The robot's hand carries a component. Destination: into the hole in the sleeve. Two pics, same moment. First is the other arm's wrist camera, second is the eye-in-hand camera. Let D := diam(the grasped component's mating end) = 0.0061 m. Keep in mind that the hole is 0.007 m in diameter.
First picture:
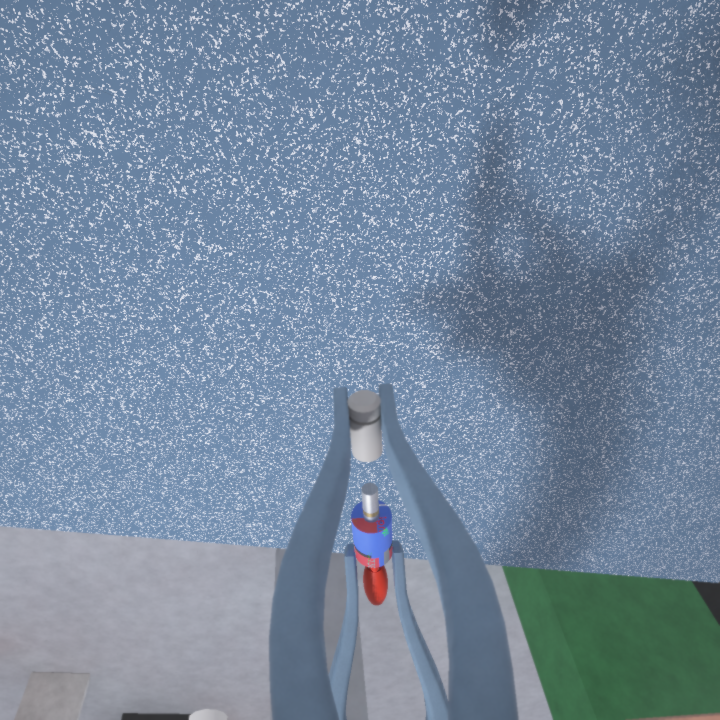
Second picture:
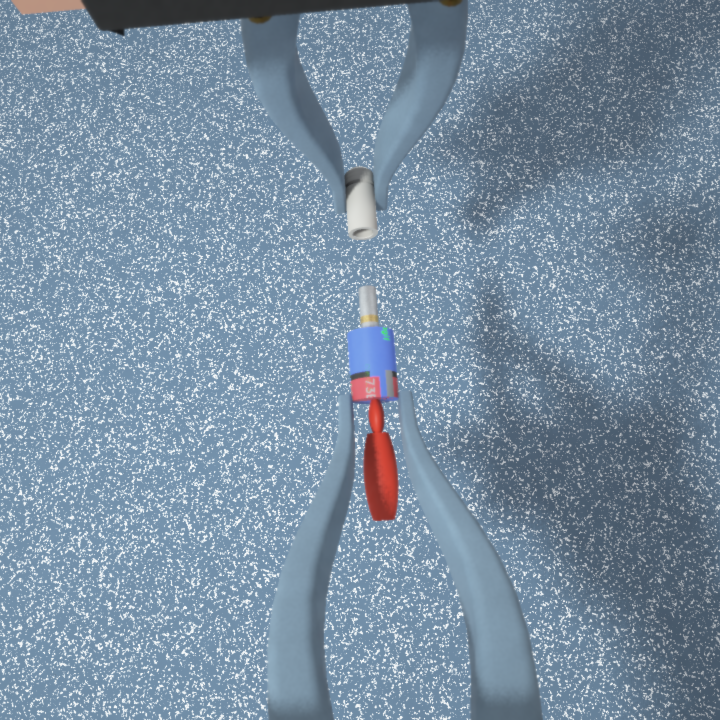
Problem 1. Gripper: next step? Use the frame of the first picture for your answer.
It's lined up and straight, so guide it straight in.
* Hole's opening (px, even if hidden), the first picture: (367, 450)
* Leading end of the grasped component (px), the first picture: (369, 488)
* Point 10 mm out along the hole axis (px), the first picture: (368, 470)
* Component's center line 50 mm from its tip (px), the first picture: (374, 565)
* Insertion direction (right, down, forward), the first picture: [-0.07, -0.79, -0.61]
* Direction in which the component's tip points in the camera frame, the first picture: [-0.07, -0.79, -0.61]
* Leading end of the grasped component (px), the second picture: (367, 288)
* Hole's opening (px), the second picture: (363, 233)
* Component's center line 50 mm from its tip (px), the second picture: (377, 434)
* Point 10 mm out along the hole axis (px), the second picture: (365, 260)
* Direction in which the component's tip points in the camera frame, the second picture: [-0.06, -0.97, 0.22]
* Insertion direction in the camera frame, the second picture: [-0.06, -0.97, 0.22]
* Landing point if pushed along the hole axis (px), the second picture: (363, 233)
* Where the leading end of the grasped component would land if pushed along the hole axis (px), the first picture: (367, 450)
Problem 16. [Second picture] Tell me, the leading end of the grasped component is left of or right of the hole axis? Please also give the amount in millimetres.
0.0 mm
